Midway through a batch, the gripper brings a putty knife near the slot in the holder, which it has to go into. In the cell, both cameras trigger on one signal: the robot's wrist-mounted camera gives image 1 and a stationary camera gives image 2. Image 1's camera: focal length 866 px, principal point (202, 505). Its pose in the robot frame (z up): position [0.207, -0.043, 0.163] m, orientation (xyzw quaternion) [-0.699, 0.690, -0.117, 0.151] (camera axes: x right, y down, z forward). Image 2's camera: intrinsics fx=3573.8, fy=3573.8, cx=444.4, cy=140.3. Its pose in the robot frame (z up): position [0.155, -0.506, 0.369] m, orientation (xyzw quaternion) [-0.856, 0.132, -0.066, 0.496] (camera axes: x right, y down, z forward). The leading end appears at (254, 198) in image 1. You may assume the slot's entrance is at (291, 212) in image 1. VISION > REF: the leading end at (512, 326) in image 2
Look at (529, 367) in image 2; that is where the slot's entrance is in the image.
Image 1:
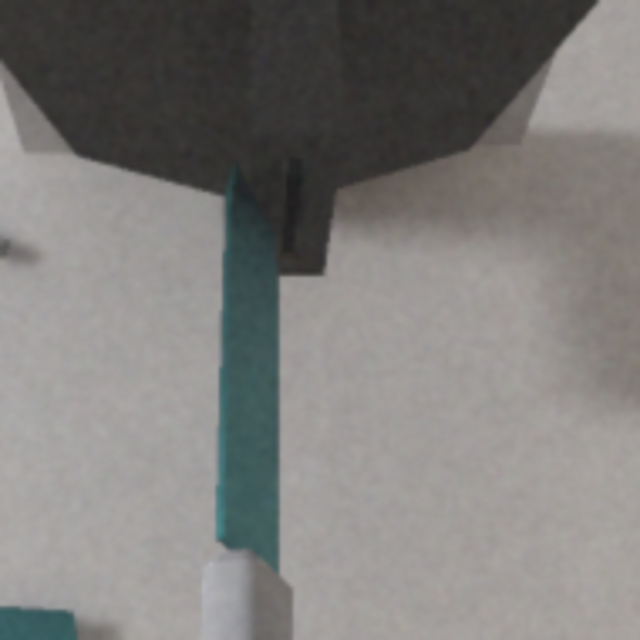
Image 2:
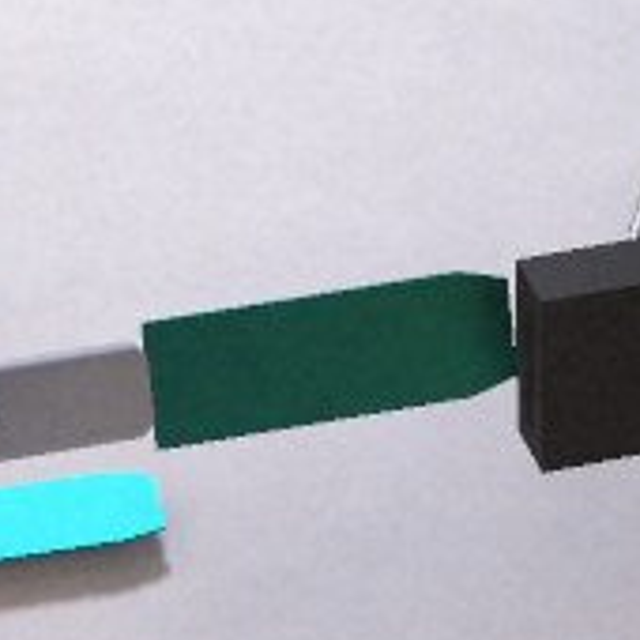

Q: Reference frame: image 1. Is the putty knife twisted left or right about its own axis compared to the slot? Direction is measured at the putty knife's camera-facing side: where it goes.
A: Left
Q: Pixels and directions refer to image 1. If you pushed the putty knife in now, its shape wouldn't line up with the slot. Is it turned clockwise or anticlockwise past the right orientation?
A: It's turned anticlockwise past it.
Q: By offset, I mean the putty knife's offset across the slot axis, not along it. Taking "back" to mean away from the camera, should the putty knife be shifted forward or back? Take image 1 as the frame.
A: back
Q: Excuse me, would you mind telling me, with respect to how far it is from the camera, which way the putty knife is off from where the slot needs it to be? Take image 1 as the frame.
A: Too near the camera
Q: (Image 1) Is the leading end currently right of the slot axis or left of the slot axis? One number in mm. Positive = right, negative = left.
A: -5.9
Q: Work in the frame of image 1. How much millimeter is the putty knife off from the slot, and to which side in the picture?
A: 5.9 mm to the left
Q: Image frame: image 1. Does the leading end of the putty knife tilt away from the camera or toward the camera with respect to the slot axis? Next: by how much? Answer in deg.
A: Away, 1°
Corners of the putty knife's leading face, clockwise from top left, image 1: (233, 163), (237, 162), (272, 230), (269, 231)
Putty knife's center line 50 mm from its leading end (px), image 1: (250, 494)
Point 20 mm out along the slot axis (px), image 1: (294, 318)
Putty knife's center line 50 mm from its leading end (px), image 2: (209, 376)
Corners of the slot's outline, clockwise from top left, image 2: (526, 306), (530, 313), (531, 427), (527, 419)
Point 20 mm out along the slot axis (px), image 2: (409, 389)
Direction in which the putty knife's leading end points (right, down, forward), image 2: [0.96, -0.15, 0.24]
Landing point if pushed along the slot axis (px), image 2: (517, 325)
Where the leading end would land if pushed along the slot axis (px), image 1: (254, 194)
